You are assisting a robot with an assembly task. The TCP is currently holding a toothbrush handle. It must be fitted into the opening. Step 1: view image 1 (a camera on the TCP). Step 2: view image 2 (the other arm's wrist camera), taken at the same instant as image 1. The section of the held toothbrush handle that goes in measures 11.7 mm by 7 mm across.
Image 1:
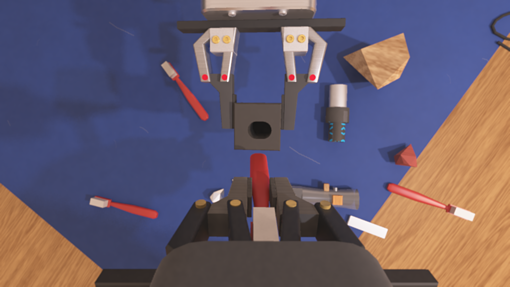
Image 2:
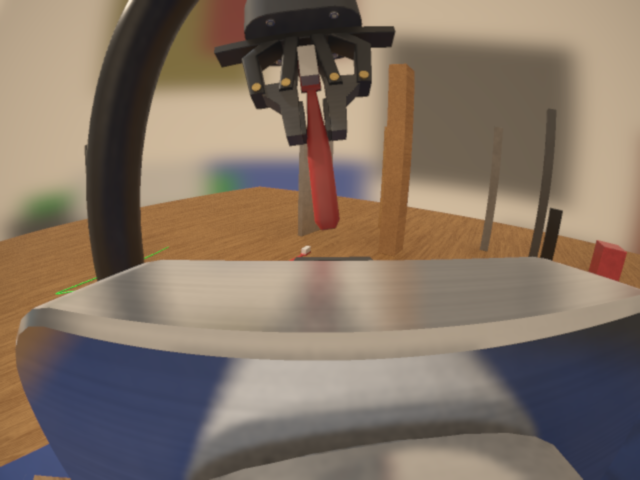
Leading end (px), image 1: (258,155)
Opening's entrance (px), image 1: (259,130)
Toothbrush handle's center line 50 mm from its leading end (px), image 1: (260,194)
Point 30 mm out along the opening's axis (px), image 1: (256,135)
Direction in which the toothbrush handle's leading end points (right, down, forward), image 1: [-0.02, -0.37, 0.93]
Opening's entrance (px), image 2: (329,262)
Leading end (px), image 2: (328,229)
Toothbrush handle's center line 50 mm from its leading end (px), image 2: (316,130)
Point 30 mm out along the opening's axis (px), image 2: (329,189)
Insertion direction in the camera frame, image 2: [0.00, 0.99, 0.11]
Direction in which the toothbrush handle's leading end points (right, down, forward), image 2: [0.11, 0.99, -0.10]
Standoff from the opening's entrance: 0.0125 m
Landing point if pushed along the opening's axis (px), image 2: (328,256)
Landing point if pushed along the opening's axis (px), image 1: (259,152)

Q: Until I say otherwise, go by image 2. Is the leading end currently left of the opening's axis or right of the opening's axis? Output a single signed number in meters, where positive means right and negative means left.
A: -0.0006

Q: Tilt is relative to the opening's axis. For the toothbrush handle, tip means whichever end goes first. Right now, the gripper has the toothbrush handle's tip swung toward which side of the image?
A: Right

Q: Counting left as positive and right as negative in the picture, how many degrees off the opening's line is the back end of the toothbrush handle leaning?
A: 7°

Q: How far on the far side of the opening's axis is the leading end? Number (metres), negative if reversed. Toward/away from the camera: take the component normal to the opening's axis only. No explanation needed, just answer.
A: 0.0170

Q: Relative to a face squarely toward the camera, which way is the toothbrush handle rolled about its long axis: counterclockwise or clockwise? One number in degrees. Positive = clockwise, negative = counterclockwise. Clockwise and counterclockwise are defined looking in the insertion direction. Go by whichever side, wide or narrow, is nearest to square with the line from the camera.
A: -1

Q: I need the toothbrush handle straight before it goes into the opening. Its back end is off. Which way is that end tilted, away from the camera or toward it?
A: Away from the camera.

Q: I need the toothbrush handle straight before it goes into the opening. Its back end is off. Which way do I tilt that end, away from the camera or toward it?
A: Toward the camera.

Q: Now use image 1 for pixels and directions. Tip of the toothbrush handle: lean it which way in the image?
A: Right

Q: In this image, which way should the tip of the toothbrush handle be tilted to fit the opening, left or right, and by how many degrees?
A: Right, 6 degrees
